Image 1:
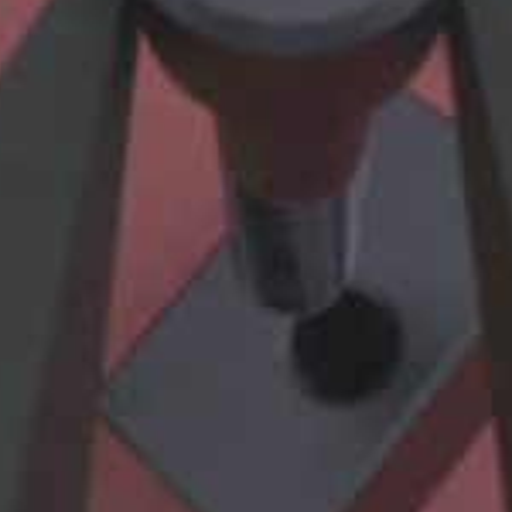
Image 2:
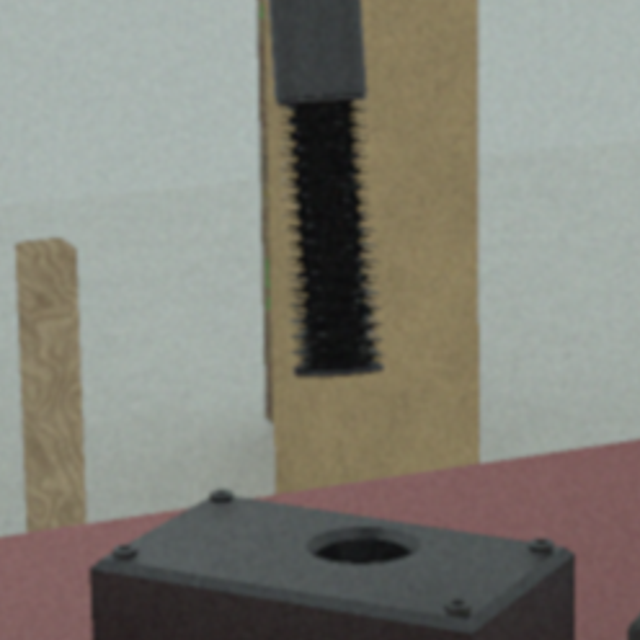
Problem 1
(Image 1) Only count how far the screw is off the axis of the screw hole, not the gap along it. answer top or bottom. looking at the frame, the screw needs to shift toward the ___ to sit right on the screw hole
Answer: bottom
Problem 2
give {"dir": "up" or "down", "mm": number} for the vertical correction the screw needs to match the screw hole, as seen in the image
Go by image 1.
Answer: {"dir": "down", "mm": 5}
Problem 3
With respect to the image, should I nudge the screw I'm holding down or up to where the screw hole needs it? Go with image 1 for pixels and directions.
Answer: down
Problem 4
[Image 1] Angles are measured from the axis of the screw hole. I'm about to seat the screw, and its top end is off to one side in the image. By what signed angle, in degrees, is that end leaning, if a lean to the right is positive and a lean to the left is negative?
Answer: 11.9°
